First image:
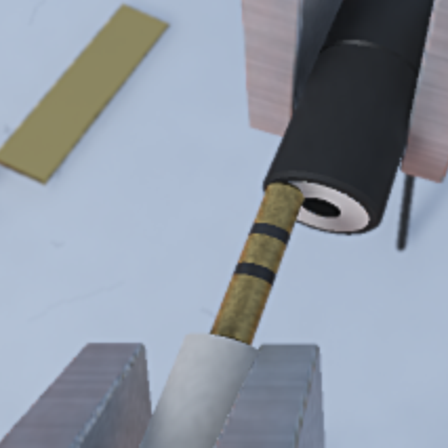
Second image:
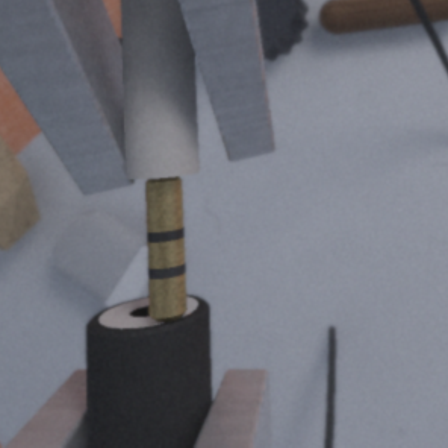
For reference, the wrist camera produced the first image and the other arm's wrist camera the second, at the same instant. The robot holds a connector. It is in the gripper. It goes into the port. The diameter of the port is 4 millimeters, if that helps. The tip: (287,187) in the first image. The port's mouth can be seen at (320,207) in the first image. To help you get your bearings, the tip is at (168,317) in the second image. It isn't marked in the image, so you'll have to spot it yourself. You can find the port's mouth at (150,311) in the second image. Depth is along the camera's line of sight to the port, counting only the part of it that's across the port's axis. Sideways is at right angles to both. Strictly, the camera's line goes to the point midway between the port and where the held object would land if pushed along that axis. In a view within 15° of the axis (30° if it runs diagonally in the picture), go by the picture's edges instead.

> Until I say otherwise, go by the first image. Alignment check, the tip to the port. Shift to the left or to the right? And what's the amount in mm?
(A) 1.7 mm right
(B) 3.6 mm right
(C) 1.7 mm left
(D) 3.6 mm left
B
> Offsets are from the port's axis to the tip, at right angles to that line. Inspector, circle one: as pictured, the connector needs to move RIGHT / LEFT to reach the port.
Right
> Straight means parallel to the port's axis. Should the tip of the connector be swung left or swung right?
It should be swung right.
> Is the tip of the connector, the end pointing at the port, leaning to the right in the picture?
No
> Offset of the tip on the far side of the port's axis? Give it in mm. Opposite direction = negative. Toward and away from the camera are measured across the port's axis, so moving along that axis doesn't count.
-2.2
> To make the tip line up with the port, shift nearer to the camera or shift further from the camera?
further
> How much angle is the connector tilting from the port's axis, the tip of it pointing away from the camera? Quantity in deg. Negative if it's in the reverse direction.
-1.2
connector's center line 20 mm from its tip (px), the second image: (161,116)
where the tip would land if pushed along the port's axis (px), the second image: (168,319)
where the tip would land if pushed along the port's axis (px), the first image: (288,185)
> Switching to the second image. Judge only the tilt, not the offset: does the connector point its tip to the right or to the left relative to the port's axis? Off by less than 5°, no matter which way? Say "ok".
ok
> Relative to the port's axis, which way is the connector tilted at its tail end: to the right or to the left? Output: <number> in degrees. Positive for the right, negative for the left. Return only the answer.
-0.6
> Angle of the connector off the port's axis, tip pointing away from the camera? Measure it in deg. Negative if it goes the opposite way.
-1.9
